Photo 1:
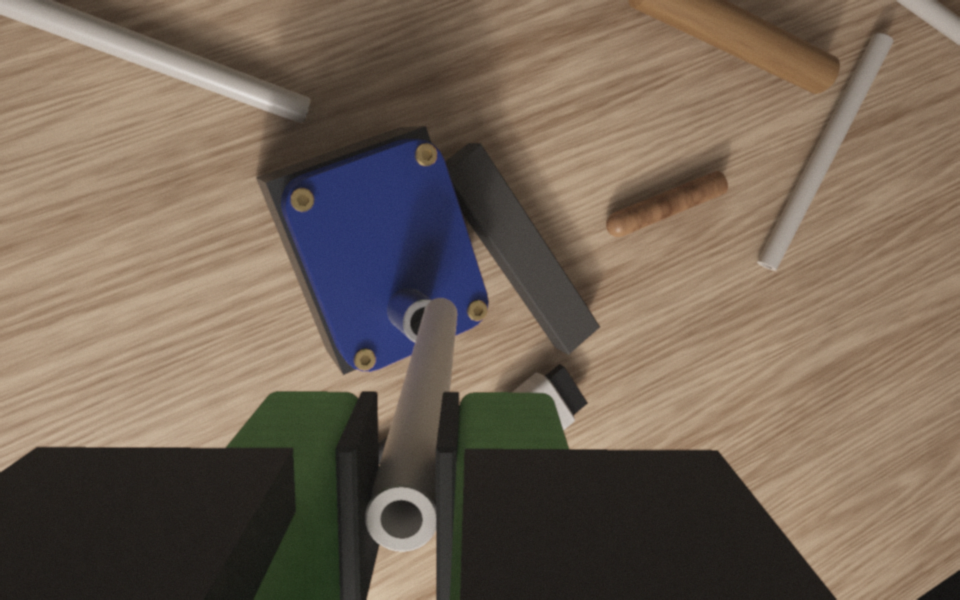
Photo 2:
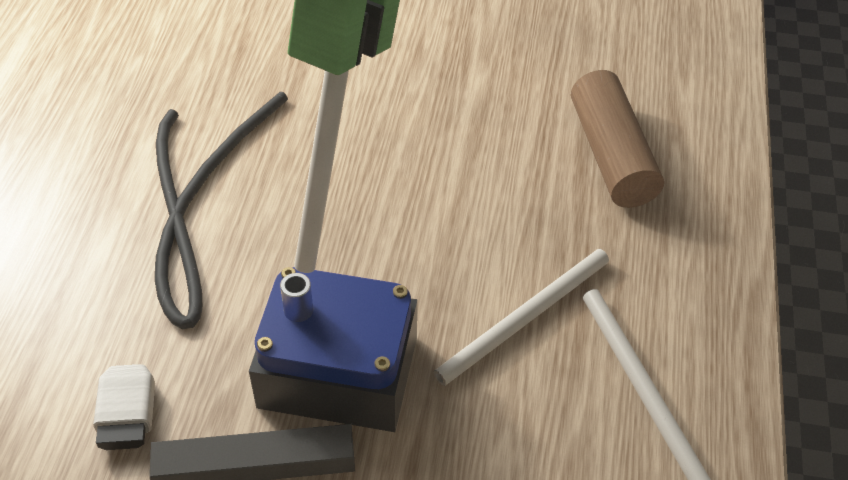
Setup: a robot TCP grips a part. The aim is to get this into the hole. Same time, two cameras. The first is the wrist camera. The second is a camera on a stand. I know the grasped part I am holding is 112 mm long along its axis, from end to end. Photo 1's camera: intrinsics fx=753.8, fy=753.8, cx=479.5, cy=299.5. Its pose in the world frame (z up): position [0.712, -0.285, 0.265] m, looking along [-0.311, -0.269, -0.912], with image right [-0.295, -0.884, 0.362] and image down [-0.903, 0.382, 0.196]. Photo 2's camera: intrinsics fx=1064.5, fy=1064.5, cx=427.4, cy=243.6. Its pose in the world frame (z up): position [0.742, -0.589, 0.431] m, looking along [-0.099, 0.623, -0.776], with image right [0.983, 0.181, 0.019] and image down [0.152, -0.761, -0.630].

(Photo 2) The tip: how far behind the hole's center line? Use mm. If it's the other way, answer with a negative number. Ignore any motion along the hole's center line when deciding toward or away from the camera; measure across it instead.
-3
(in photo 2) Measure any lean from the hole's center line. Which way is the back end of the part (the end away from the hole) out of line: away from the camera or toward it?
Away from the camera
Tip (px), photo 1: (440, 314)
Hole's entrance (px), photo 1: (425, 322)
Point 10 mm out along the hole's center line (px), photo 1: (436, 330)
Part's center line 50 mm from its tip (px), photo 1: (430, 369)
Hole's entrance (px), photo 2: (295, 284)
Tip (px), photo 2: (304, 266)
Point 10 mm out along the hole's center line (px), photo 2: (293, 270)
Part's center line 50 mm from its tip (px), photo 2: (321, 163)
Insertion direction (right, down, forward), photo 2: [-0.02, 0.63, 0.78]
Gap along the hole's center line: 16 mm
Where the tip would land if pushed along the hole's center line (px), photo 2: (307, 289)
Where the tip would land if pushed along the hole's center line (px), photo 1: (423, 302)
